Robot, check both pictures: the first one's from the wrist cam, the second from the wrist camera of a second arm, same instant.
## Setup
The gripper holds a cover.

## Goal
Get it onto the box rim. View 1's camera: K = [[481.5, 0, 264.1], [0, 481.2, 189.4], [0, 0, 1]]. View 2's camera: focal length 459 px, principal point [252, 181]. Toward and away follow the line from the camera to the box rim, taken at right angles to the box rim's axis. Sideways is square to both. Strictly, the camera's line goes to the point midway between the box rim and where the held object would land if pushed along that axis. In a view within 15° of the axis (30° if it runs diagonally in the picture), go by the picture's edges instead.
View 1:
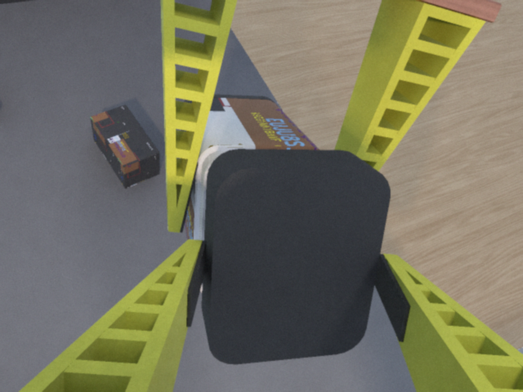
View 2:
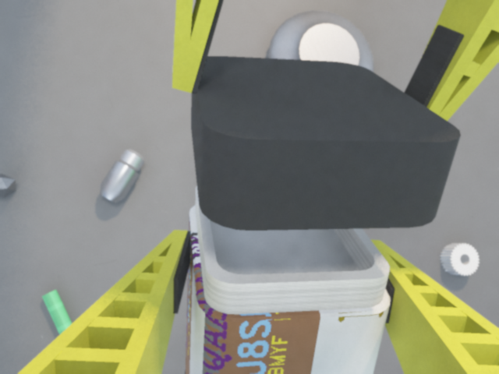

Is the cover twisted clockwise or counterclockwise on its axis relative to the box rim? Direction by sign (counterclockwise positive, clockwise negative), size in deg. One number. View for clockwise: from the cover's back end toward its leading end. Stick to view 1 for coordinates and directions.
0
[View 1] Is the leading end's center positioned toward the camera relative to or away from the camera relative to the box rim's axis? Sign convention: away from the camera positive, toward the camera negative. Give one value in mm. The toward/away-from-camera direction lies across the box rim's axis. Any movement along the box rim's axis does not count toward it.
-7
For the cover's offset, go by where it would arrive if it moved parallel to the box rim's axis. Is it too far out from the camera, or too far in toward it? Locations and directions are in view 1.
Too far in toward the camera, 7 mm.
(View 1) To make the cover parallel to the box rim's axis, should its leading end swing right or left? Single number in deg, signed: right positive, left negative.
2
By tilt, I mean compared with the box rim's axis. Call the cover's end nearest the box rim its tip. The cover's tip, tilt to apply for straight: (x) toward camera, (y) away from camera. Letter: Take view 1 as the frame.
x
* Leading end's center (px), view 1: [281, 242]
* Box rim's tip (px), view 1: [263, 232]
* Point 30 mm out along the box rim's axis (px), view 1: [285, 282]
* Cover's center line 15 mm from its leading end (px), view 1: [295, 266]
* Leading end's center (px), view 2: [295, 161]
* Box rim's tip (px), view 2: [280, 220]
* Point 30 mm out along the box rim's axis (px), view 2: [292, 113]
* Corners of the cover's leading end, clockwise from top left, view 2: [189, 116], [348, 120], [452, 227], [201, 232]
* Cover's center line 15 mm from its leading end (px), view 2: [303, 100]
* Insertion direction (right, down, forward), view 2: [-0.08, 0.91, 0.40]
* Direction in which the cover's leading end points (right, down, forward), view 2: [-0.08, 0.89, 0.45]
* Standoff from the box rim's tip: 21 mm
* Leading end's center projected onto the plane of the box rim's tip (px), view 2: [285, 235]
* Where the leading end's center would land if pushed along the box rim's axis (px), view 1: [266, 212]
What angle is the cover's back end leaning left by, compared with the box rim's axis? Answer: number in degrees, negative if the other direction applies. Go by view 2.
-1
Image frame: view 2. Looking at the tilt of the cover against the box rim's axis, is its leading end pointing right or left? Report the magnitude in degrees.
Left, 1°
